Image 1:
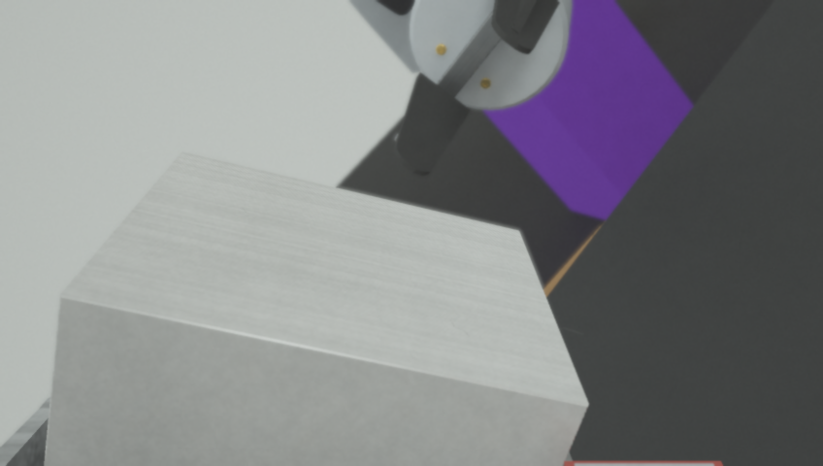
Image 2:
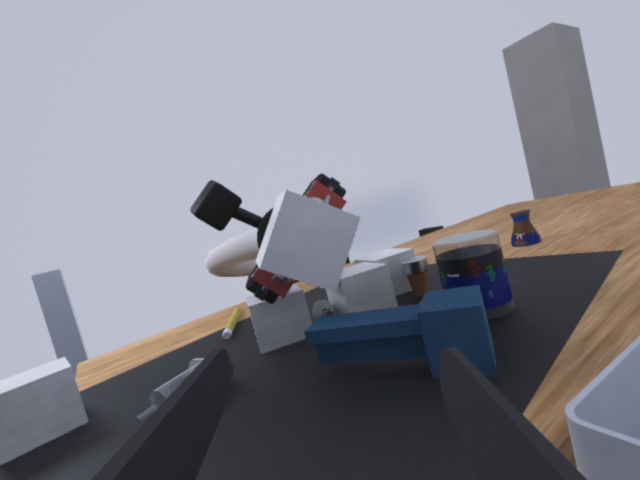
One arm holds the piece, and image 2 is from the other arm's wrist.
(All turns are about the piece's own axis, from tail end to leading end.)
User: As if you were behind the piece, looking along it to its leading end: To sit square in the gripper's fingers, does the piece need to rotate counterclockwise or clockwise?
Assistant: Counterclockwise

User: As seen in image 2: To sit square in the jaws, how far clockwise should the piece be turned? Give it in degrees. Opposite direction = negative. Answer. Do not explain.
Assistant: 14.6

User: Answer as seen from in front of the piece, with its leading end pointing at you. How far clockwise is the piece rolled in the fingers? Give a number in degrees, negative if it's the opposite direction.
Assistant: -14.6

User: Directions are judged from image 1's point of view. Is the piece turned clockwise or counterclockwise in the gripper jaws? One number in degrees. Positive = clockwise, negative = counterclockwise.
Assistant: 14.6
